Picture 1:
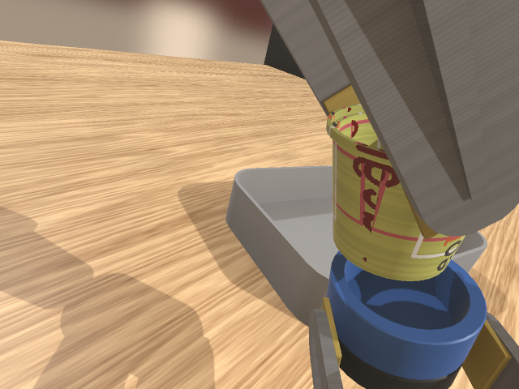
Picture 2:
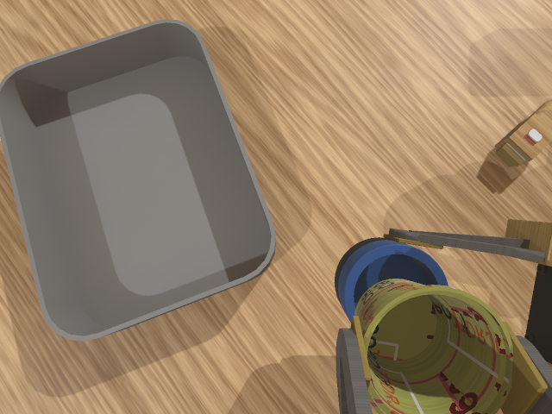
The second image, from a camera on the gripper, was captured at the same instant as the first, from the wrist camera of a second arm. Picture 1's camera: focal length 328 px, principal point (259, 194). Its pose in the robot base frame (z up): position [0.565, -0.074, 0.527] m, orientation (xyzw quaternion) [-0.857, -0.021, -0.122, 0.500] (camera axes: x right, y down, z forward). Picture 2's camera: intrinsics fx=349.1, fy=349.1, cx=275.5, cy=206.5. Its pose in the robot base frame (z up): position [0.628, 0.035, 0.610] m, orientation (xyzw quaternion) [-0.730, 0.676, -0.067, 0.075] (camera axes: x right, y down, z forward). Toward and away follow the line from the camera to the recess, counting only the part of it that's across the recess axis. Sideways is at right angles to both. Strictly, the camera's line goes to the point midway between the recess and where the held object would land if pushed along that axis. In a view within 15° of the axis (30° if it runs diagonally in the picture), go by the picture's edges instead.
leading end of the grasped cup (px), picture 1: (388, 241)
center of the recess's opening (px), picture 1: (403, 279)
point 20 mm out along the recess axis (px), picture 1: (422, 220)
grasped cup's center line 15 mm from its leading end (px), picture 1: (400, 193)
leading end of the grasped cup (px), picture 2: (396, 320)
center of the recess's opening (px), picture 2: (396, 296)
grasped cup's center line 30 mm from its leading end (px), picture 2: (433, 359)
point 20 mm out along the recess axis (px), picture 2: (416, 313)
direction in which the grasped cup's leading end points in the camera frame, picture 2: [0.02, -0.02, 1.00]
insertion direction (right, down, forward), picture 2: [0.02, -0.02, 1.00]
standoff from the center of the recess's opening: 11.2 mm
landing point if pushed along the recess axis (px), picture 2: (386, 310)
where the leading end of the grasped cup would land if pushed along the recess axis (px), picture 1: (380, 272)
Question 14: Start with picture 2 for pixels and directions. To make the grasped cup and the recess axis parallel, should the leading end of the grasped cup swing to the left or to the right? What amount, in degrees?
0°
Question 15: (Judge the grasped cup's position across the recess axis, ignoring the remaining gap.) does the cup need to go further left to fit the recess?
no
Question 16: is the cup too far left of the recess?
yes
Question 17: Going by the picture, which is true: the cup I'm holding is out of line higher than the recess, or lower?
lower
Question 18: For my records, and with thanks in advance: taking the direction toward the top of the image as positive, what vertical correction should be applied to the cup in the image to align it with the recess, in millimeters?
+5.2 mm
